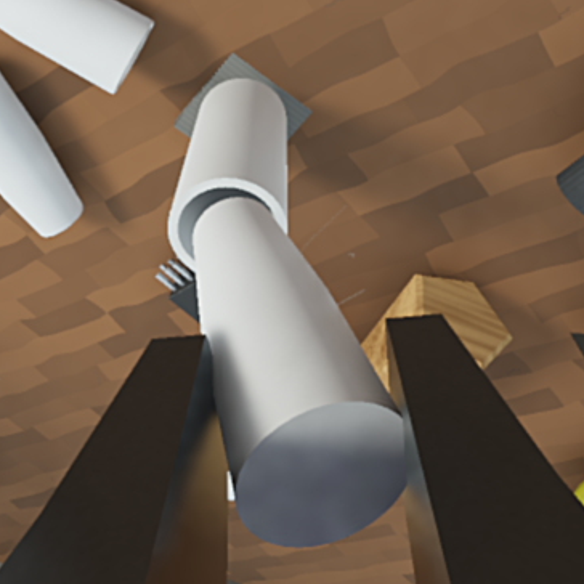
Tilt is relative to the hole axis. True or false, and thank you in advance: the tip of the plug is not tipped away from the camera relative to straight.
False
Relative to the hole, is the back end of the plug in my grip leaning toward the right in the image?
Yes
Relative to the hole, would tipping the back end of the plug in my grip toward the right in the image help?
No
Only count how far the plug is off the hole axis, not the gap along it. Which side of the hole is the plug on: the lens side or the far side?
the lens side
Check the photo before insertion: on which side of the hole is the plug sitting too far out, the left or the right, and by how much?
The right, 1.2 mm
